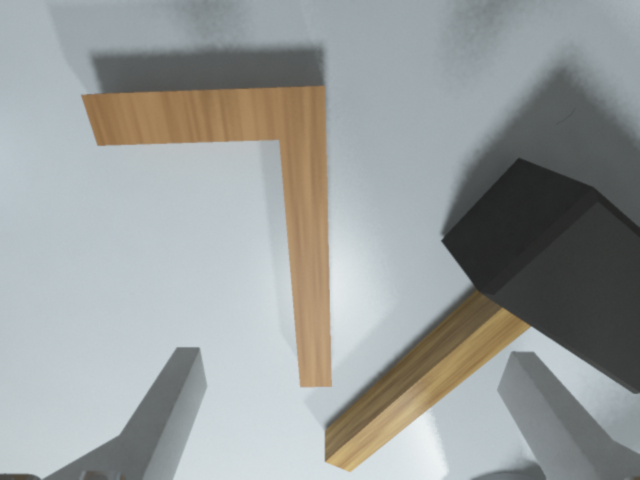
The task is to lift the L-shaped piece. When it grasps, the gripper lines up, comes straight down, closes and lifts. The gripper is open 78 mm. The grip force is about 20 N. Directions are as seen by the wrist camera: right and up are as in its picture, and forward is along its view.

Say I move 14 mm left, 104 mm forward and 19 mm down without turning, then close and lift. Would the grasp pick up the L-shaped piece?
Yes

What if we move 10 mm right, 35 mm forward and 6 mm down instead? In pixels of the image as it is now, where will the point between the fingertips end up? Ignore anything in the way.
[370, 349]

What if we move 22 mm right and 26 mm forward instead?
[411, 339]

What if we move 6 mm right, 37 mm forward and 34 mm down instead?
[361, 420]
